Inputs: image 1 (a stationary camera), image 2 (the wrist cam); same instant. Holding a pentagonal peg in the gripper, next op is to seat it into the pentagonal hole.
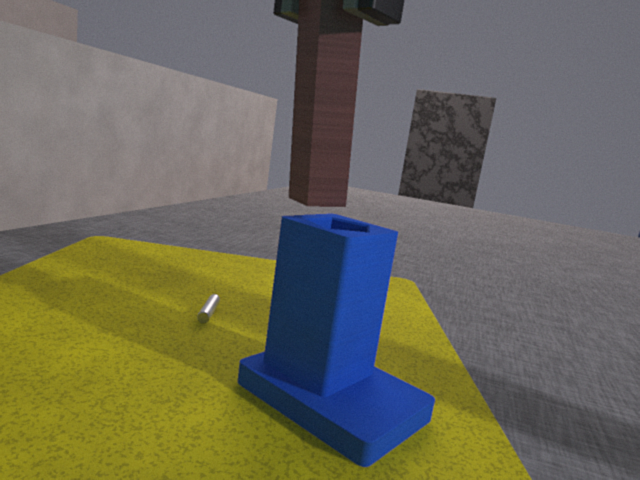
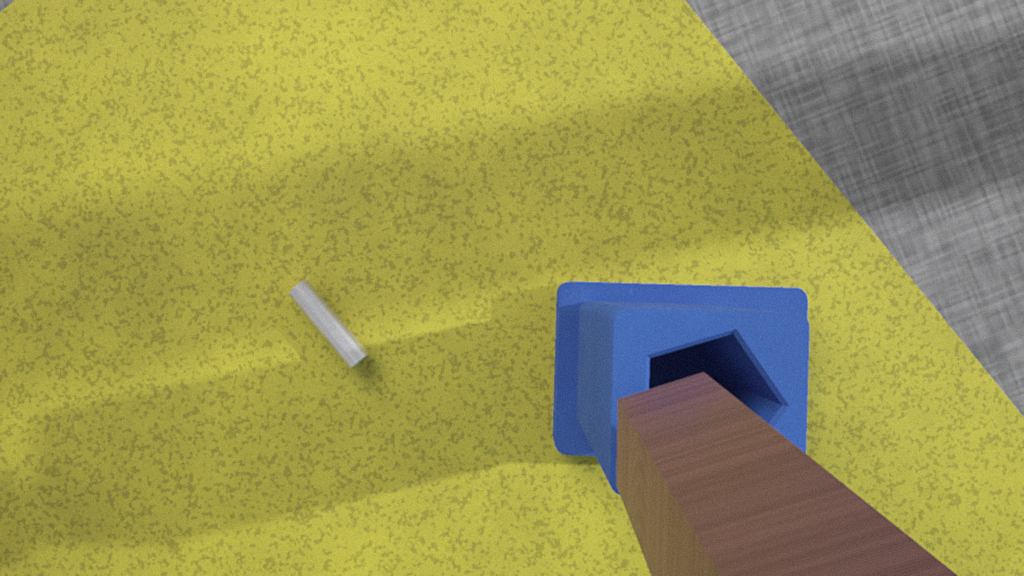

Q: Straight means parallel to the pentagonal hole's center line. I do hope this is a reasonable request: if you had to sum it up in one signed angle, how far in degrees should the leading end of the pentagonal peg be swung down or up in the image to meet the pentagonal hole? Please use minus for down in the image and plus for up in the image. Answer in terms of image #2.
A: -5.9°
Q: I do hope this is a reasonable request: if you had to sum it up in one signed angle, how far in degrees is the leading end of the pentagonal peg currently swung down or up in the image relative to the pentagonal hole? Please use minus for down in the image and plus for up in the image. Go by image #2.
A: +5.9°
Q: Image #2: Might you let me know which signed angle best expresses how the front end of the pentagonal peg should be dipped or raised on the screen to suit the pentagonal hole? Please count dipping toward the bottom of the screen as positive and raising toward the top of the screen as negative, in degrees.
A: +5.9°
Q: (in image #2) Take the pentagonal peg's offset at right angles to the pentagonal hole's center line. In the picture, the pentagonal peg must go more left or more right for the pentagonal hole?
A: More right
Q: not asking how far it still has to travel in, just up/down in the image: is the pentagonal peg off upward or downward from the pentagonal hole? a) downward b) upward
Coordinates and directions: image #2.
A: a
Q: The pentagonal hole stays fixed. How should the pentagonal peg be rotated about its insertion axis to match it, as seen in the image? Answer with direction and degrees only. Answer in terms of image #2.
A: clockwise 1.6 degrees
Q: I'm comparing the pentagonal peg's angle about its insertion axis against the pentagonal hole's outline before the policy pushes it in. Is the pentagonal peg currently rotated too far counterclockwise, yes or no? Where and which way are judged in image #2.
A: Yes.
